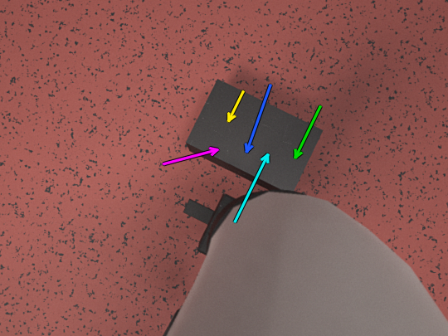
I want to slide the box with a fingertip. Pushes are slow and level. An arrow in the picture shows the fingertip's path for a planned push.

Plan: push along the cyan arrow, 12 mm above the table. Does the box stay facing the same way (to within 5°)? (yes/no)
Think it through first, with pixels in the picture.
The push goes from (235, 221) to (267, 154).
In the picture, it goes mostly up.
The center of mass is at (250, 141).
The push's line passes right of the center of mass.
Pushing up, right of the center of mass, turns it counterclockwise.
Answer: no
